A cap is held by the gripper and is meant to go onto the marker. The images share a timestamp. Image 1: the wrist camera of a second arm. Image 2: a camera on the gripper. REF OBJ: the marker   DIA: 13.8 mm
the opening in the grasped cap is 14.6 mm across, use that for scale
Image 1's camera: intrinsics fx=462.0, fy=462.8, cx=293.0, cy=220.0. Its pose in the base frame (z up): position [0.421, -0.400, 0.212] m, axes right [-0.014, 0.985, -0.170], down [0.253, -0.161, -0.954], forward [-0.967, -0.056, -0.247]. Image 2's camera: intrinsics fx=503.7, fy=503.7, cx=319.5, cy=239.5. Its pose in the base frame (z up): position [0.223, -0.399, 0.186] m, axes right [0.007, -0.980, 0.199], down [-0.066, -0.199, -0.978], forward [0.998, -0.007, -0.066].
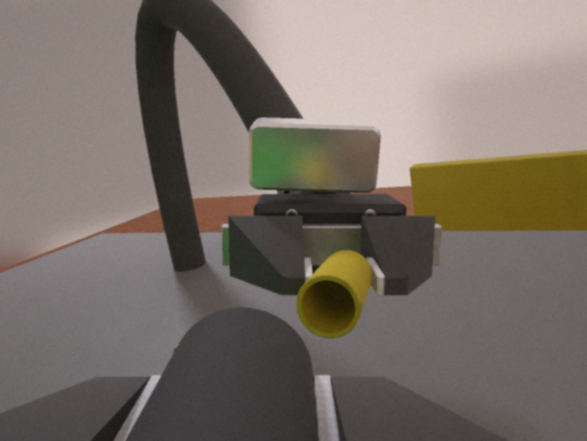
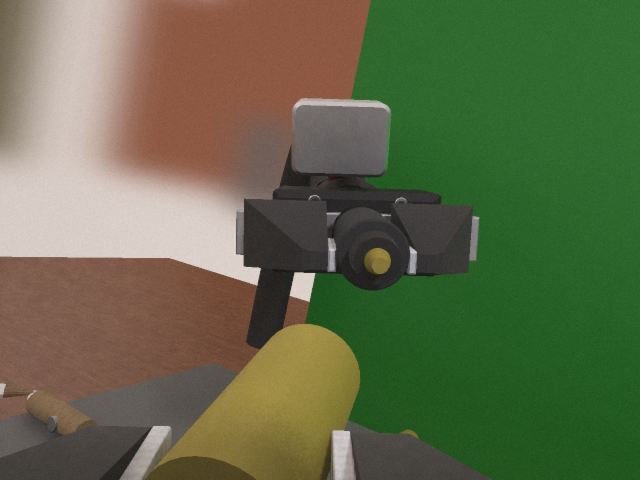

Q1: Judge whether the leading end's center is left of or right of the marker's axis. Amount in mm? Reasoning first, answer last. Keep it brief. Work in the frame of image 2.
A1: Leading end at (309, 372), marker at (380, 265)
Gap along the axis ≈ 40.2 mm
Pushed straight on, it lands at (312, 307)
Its miss has a component of 68.0 px left
Scale that way ≈ 4.03 px/mm
Offset = 68.0 / 4.03 = 16.9 mm
Answer: Left, 16.9 mm

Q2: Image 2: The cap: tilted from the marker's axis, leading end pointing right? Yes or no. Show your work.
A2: Leading end at (309, 372)
20 mm back along its center line: (269, 438)
If it were straight, that would be at (307, 433)
The difference has a component of 37.6 px left
At about 7.58 px/mm, that's 37.6 / 7.58 = 5.0 mm
Its tail end leans asin(5.0 / 20) = 14° that way, so its leading end points right
Answer: Yes

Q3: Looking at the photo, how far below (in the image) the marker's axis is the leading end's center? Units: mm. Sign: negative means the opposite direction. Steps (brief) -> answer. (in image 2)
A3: Leading end at (309, 372), marker at (380, 265)
Gap along the axis ≈ 40.2 mm
Pushed straight on, it lands at (312, 307)
Its miss has a component of 41.6 px down in the image
Scale that way ≈ 3.94 px/mm
Offset = 41.6 / 3.94 = 10.6 mm
Answer: 10.6

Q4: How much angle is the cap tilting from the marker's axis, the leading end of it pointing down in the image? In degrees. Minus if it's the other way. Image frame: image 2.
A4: -3

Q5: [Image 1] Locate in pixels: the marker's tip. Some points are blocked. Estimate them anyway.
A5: (252, 329)

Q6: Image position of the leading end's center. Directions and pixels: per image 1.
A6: (327, 307)

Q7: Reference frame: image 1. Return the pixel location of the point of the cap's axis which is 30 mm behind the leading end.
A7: (343, 280)

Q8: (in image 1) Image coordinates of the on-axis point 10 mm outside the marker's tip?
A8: (256, 309)

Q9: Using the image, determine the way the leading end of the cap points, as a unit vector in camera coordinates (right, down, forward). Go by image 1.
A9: [-0.25, 0.11, -0.96]

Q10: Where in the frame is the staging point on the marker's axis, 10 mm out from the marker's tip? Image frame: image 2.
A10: (385, 274)

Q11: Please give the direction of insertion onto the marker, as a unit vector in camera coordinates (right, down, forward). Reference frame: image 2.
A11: [0.00, -0.14, 0.99]

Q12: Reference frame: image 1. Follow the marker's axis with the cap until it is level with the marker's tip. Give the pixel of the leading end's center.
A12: (344, 387)

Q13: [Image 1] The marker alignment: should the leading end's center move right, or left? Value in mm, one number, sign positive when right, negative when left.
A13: -16.3

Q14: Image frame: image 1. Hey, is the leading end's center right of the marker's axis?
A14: Yes

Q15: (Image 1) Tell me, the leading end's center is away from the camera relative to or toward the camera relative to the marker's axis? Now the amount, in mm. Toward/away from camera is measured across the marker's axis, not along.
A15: Away, 11.5 mm

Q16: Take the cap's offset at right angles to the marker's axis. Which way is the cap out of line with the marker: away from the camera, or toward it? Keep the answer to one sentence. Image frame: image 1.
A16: It is out of line away from the camera.
